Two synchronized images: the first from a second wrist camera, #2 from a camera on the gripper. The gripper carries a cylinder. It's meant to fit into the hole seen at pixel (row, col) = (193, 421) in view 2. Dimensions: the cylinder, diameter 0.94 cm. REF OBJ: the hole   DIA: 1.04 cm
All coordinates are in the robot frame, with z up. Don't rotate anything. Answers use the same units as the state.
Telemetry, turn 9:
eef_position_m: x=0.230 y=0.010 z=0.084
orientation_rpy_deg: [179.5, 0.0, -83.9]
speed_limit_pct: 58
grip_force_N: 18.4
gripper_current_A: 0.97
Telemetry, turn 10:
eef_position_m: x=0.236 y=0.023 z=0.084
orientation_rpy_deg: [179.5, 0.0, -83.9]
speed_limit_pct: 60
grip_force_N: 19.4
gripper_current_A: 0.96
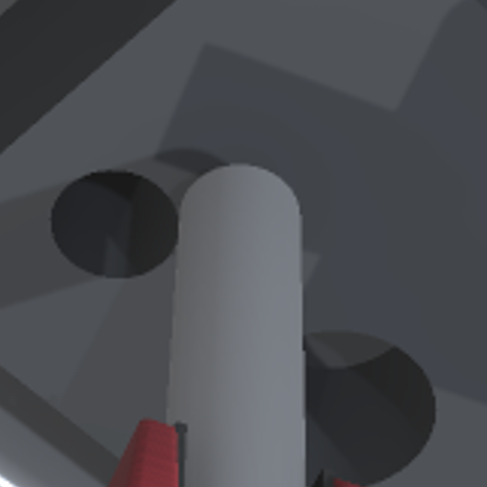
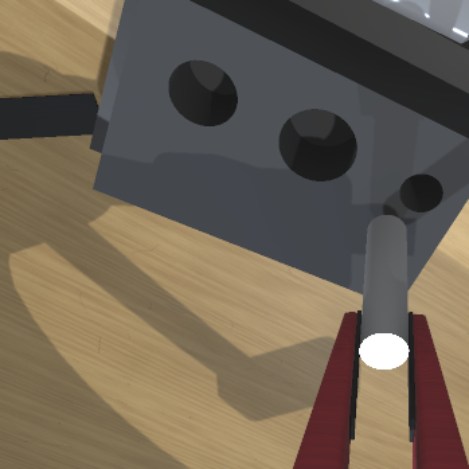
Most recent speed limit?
60%
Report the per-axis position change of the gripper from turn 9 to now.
x=0.006 y=0.013 z=0.000
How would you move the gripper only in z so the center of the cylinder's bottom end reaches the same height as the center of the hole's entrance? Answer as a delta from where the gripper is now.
x=0.000 y=0.000 z=-0.005
